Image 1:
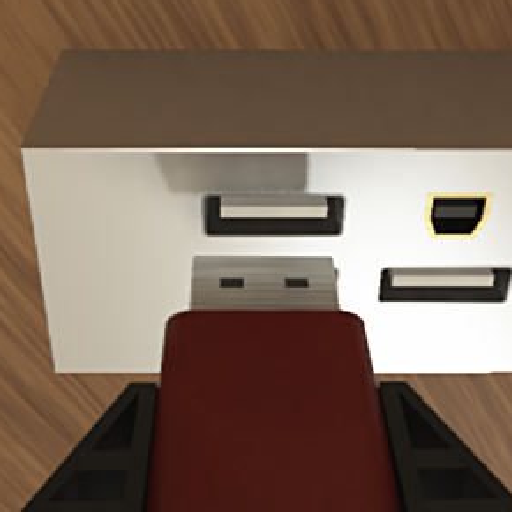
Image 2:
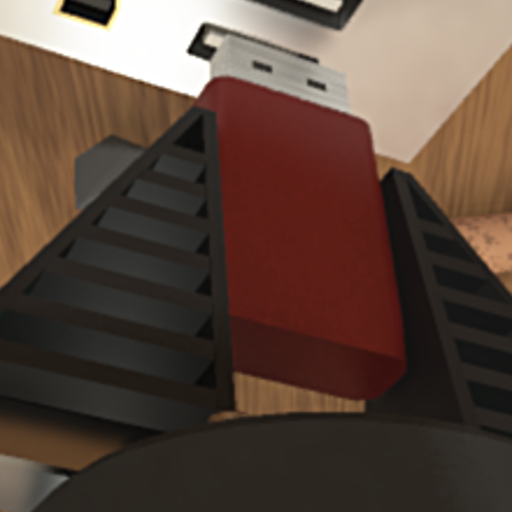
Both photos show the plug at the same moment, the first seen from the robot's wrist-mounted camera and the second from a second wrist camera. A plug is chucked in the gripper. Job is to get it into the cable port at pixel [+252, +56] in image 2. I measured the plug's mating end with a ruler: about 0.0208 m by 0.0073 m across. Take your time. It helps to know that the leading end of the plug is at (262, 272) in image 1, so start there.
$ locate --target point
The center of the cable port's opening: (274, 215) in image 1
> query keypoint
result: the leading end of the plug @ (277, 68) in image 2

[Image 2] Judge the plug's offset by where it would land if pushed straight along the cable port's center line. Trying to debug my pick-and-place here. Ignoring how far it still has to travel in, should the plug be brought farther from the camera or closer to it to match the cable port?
Farther

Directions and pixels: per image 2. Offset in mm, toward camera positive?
3 mm

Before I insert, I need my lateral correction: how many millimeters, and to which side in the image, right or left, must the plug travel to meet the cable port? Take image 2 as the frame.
4 mm, left
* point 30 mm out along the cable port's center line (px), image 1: (285, 399)
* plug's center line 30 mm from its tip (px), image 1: (270, 483)
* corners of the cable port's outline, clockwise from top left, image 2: (202, 20), (321, 60), (299, 91), (183, 53)
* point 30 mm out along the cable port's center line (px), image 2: (257, 202)
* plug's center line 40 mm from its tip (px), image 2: (291, 290)
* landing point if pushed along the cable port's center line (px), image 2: (275, 40)
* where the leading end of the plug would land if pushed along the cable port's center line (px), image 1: (261, 239)

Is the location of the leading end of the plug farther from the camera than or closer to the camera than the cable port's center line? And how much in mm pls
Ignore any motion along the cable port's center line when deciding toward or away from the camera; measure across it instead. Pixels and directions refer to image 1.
farther, 5 mm
